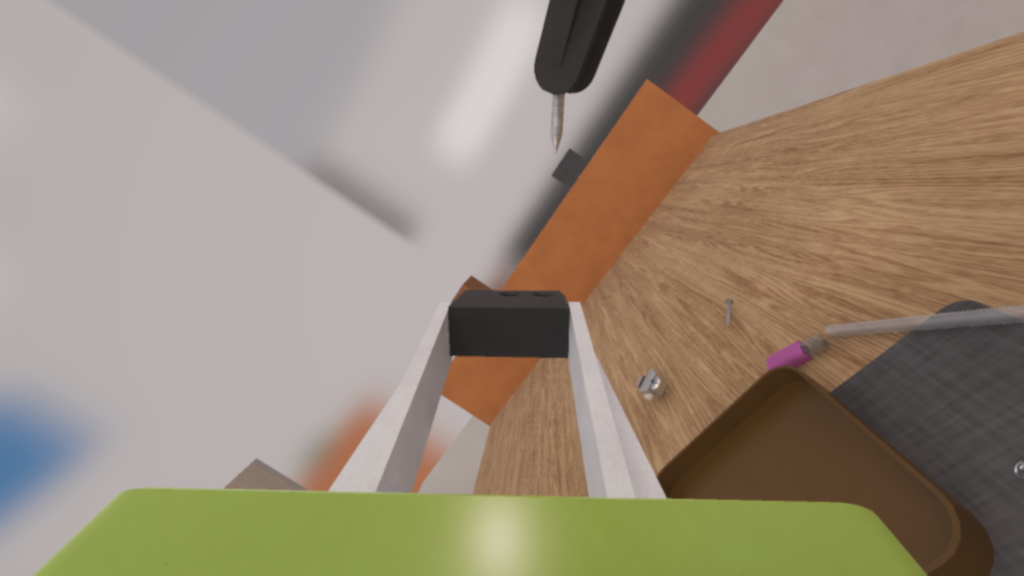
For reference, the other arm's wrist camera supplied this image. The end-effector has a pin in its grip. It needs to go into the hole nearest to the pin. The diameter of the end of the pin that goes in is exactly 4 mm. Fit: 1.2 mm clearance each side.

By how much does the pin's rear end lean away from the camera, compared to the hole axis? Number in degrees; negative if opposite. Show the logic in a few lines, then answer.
Leading end at [555, 153]
10 mm back along its center line: [557, 122]
If it were straight, that would be at [555, 122]
The difference has a component of 0.3 px farther from the camera
At about 0.78 px/mm, that's 0.3 / 0.78 = 0.4 mm
Its rear end leans asin(0.4 / 10) = 2° that way, so its leading end points closer to the camera
Answer: 2
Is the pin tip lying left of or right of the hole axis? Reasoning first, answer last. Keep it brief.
Leading end at [555, 153], hole at [542, 294]
Gap along the axis ≈ 48.4 mm
Pushed straight in, it lands at [553, 295]
Its miss has a component of 10.5 px right
Scale that way ≈ 2.79 px/mm
Offset = 10.5 / 2.79 = 3.8 mm
Answer: right
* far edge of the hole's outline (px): [543, 292]
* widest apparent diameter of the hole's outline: 18 px
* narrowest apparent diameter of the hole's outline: 3 px
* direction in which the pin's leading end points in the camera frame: [-0.04, 0.99, 0.13]
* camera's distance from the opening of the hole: 13.9 cm
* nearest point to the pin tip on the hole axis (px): [544, 154]
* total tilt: 3 degrees
